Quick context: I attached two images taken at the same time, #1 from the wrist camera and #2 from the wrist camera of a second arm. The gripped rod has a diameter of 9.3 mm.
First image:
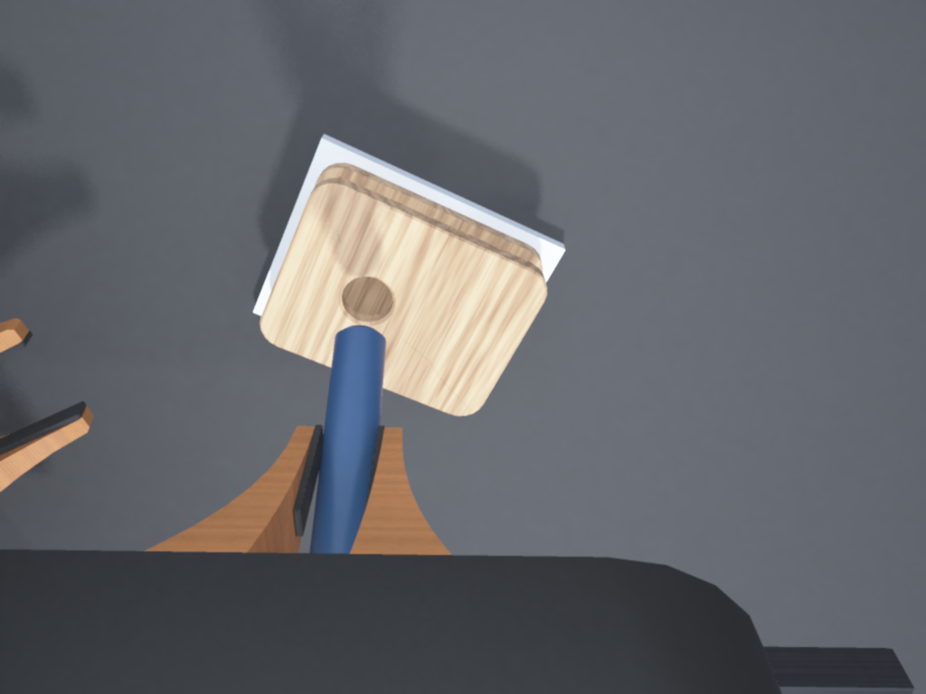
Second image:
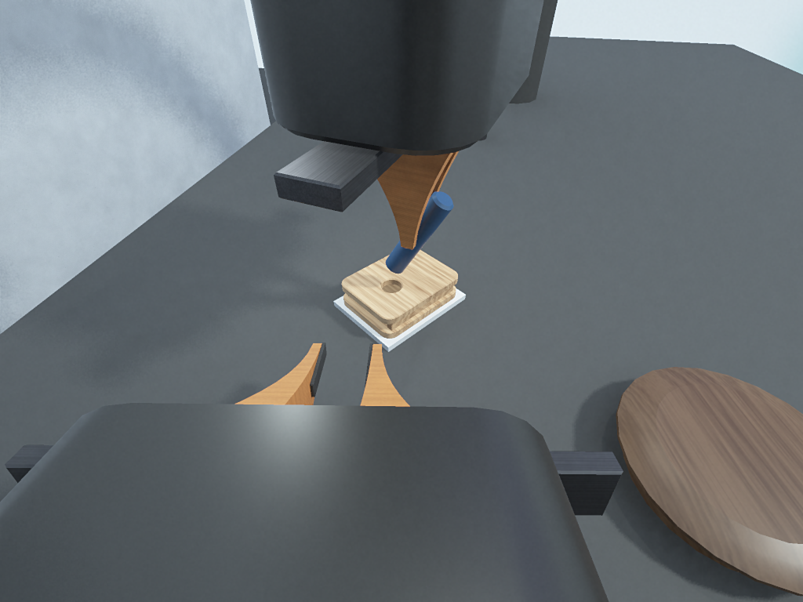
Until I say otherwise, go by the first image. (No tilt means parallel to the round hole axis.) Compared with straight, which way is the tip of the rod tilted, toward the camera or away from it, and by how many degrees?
Toward the camera, 28°

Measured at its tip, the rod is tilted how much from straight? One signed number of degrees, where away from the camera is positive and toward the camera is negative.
-28°

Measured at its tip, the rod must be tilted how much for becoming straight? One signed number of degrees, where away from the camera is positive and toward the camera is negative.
+28°

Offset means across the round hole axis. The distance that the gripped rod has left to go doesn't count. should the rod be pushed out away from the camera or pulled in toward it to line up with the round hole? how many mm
pulled in toward the camera, 1 mm

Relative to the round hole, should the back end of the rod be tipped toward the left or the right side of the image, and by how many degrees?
Toward the left side, 6 degrees

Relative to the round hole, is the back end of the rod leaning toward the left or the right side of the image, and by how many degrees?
Toward the right side, 6 degrees

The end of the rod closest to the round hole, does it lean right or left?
It leans left.
